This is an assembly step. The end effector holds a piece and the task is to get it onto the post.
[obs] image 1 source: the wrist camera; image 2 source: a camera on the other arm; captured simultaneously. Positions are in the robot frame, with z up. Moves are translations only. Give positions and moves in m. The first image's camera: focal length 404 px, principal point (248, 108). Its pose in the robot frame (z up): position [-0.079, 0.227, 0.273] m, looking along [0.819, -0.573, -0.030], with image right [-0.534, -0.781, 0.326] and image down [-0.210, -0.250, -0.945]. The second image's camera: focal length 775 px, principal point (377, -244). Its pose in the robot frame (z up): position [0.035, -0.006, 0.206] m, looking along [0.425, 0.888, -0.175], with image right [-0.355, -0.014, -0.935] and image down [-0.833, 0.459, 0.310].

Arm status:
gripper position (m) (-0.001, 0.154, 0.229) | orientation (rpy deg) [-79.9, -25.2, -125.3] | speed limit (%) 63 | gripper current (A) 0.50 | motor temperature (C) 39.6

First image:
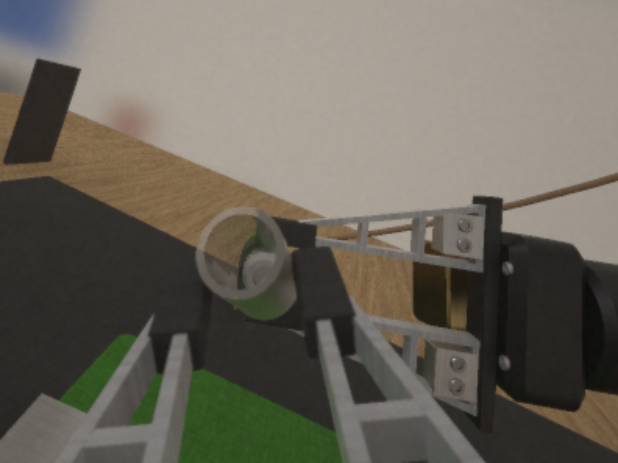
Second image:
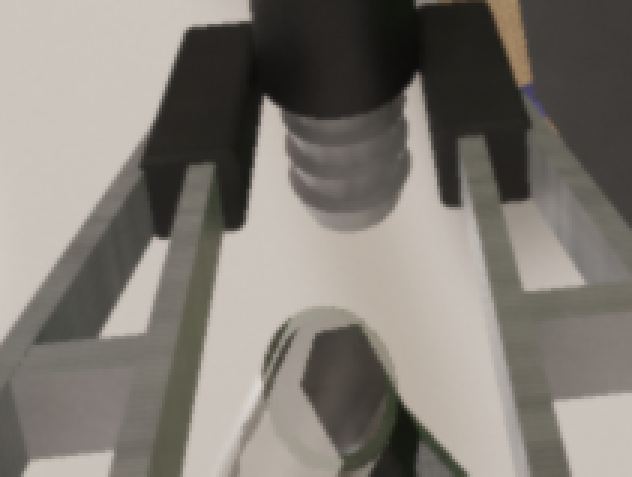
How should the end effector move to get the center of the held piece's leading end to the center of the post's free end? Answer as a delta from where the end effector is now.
(0.022, -0.022, -0.012)
